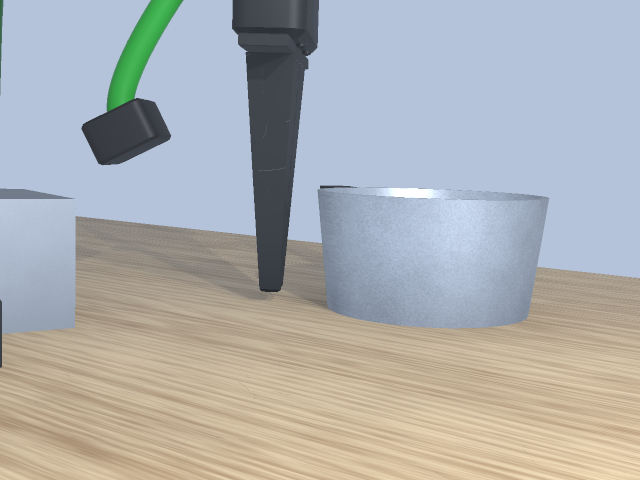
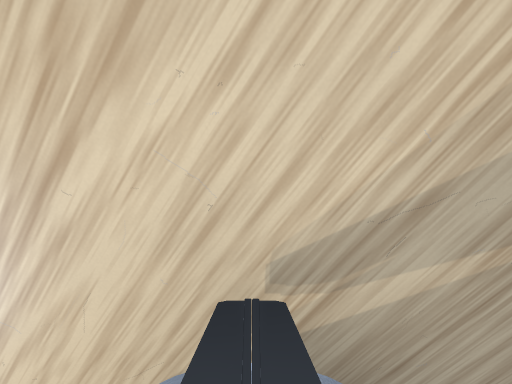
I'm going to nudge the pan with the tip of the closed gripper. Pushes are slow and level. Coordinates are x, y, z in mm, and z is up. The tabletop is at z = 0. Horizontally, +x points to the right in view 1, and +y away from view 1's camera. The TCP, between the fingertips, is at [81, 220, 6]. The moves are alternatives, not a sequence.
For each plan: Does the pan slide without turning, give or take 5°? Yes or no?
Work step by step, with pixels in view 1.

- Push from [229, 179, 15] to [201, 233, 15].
Center of mass: [422, 260]
Path: [569, 294] to [492, 277]
Looking along the push, its line passes 41 mm right of the center of mass.
Pushing on the right turns it counterclockwise.
Answer: No

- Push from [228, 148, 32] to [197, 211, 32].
Center of mass: [422, 260]
Path: [588, 268] to [493, 250]
Looking along the push, its line passes 27 mm right of the center of mass.
Pushing on the right turns it counterclockwise.
Answer: No
